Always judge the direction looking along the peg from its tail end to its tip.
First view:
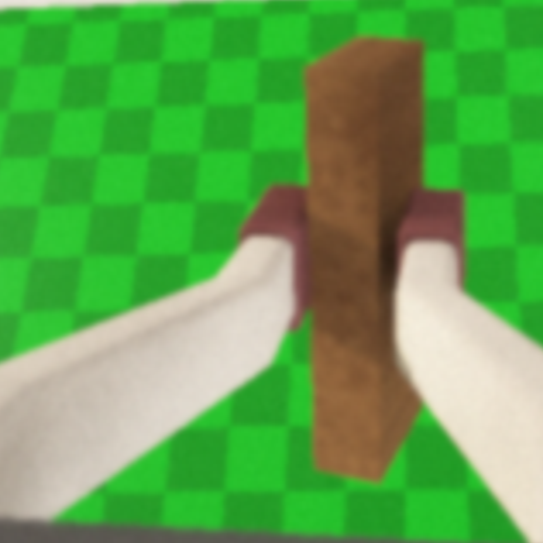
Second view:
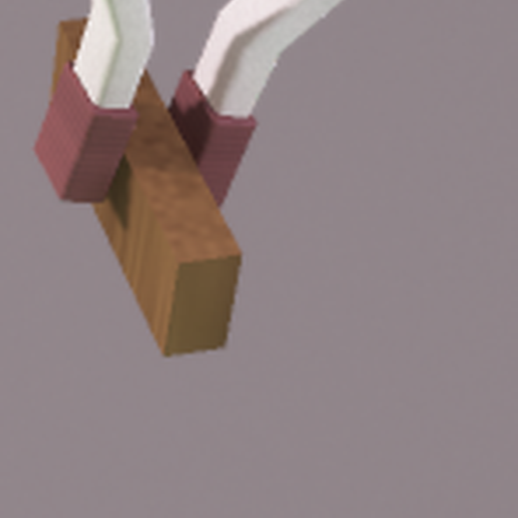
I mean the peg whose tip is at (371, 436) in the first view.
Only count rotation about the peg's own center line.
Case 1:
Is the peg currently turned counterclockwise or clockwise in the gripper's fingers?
clockwise
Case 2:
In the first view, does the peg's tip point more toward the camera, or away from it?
away
